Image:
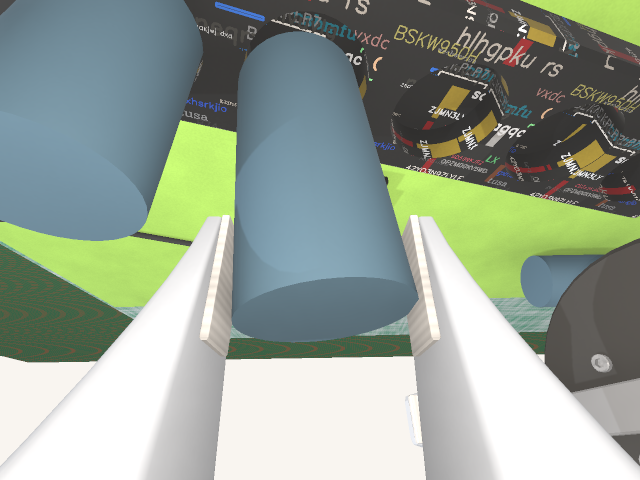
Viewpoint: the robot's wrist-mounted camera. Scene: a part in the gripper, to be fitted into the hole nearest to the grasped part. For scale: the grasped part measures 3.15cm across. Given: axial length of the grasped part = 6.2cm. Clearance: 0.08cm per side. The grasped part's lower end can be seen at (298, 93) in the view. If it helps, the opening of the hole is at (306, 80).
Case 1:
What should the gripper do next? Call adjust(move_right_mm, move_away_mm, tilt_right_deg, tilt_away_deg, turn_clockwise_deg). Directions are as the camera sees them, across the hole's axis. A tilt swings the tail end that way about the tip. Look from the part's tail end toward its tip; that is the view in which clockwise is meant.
adjust(2.2, -2.8, -6, 0, 0)
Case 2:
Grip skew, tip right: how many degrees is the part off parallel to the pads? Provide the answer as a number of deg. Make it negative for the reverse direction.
-7
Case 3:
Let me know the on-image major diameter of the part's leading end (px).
118
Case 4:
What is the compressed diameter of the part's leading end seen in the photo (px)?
107
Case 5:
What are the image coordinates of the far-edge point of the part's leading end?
(296, 139)
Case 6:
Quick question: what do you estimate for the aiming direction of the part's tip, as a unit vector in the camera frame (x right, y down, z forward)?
[-0.11, -0.85, 0.52]
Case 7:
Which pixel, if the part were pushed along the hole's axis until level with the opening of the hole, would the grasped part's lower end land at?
(298, 89)
